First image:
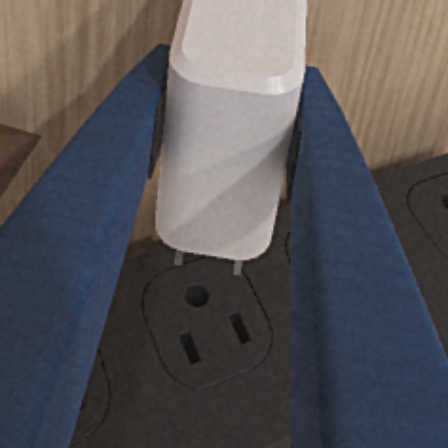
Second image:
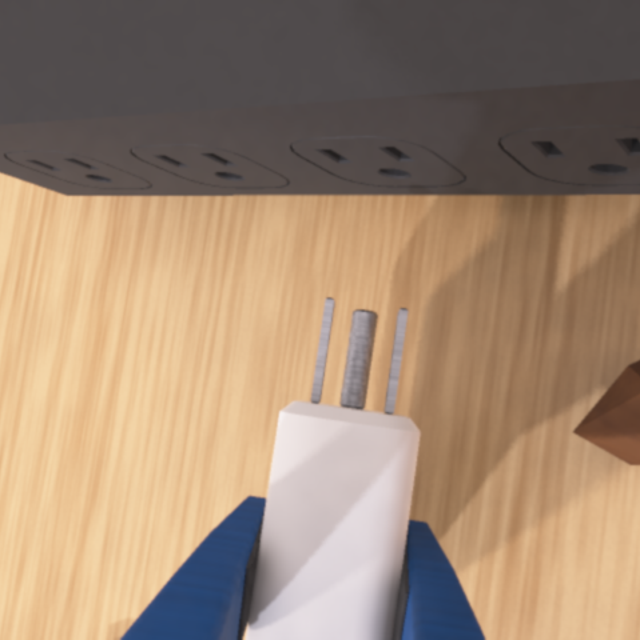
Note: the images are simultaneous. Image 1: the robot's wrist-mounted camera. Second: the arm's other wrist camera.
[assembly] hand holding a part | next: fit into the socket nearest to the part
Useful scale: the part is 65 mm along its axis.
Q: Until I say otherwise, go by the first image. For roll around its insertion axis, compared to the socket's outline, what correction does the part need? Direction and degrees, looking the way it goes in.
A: Counterclockwise 30.7°
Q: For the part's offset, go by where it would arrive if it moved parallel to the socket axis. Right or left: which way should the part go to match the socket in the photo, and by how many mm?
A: Right, 1.4 mm
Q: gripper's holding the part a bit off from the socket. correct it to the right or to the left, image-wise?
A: to the right
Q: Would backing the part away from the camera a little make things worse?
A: Yes
